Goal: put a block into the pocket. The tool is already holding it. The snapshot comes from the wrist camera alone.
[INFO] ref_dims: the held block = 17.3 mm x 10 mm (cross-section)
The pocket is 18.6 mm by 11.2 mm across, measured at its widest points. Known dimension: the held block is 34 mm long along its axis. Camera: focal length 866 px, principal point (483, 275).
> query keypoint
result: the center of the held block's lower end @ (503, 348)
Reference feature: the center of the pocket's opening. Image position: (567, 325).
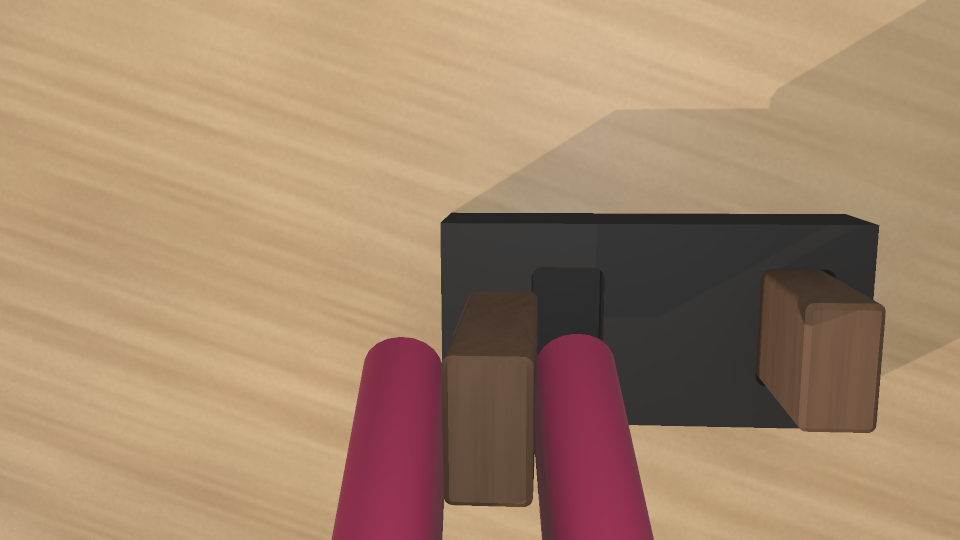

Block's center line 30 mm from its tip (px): (489, 421)
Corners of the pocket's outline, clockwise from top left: (531, 267), (604, 267), (602, 383), (530, 382)
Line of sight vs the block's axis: 16°
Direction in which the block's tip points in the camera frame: [0.07, -0.19, 0.98]
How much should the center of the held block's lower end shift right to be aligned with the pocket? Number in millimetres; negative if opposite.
+10
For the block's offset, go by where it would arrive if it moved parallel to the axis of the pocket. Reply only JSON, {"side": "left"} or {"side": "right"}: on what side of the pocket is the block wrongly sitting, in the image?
{"side": "left"}
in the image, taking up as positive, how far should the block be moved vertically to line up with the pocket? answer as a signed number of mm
+1 mm
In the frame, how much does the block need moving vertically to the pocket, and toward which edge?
1 mm, toward the top edge
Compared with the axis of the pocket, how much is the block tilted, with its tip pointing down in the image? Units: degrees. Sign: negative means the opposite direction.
-1
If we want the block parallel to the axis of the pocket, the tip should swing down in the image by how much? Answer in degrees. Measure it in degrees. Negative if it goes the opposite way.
+1
